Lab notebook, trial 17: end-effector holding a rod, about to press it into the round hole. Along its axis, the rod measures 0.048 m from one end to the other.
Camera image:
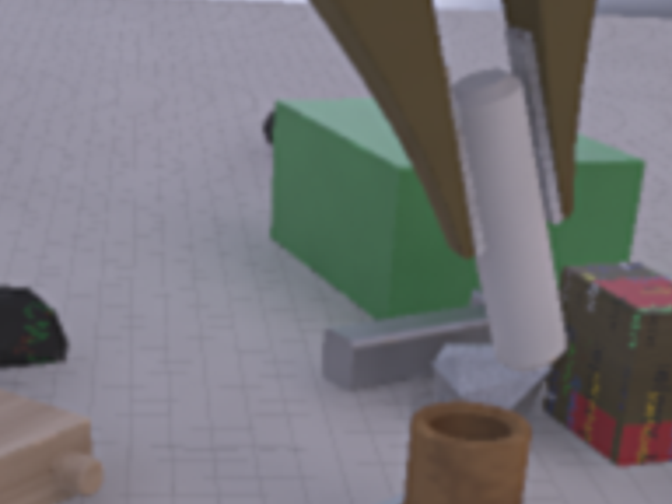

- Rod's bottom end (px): (532,359)
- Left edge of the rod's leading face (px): (509,363)
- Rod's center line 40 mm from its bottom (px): (489,128)
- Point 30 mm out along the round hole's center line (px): (491,246)
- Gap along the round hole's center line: 10.6 mm
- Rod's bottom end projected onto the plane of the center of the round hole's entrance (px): (524,418)
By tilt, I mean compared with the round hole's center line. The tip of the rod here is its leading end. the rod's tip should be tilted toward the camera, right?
yes
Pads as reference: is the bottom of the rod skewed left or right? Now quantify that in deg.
0°
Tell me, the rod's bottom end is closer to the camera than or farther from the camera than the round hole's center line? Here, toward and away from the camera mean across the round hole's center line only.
Farther
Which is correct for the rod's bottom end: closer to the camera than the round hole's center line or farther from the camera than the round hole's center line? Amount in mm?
Farther, 4.7 mm
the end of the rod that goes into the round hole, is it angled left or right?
right
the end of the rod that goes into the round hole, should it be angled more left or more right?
left
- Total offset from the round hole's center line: 10.1 mm
